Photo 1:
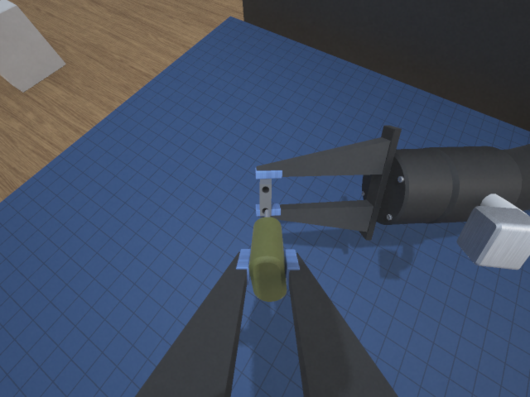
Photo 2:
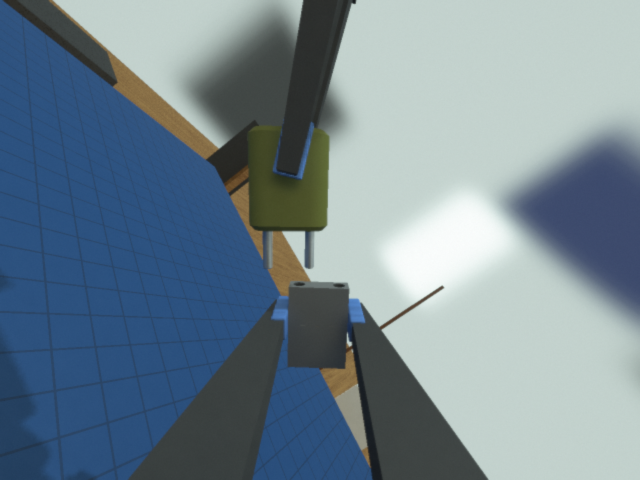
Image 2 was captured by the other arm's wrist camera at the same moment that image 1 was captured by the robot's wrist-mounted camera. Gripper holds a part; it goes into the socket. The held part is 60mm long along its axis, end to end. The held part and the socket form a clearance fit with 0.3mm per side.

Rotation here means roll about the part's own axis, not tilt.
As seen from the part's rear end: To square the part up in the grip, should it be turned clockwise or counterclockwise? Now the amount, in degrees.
Clockwise, 6.9 degrees

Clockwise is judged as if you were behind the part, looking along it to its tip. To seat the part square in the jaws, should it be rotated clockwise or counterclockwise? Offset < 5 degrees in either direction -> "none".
Clockwise

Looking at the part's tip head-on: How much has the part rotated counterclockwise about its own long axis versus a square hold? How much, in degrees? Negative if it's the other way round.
-6.9
